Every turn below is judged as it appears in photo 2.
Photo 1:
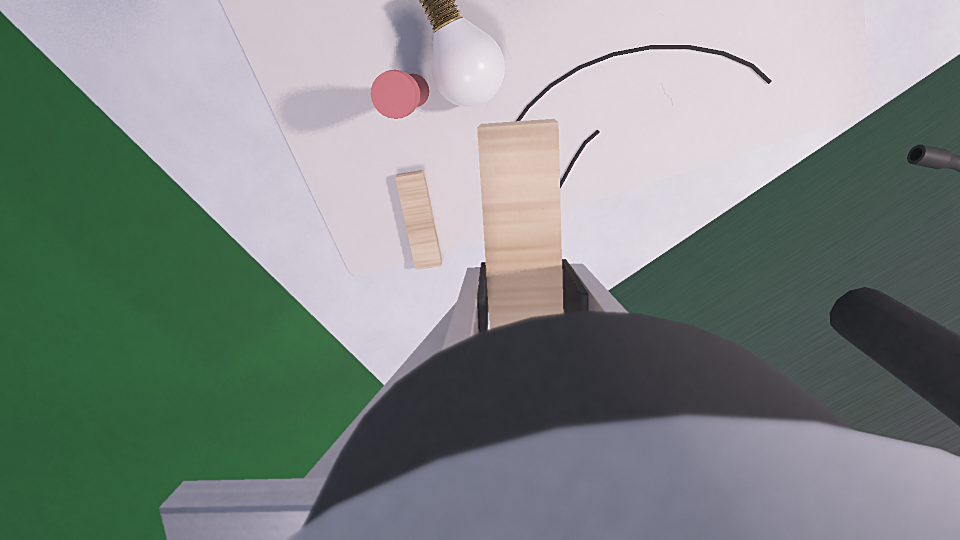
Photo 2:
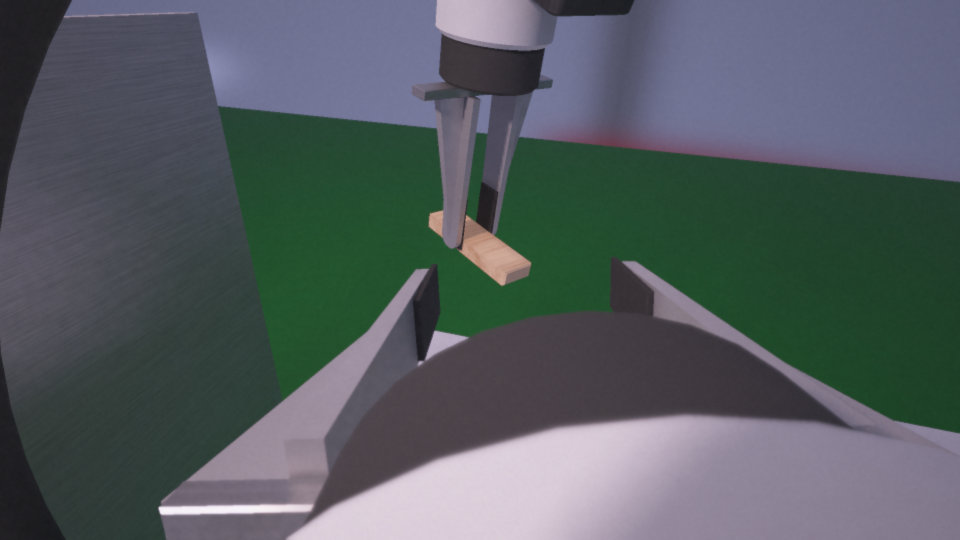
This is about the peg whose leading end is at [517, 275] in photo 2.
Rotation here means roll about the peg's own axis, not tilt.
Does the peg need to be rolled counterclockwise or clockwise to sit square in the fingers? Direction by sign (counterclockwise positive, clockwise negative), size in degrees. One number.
2
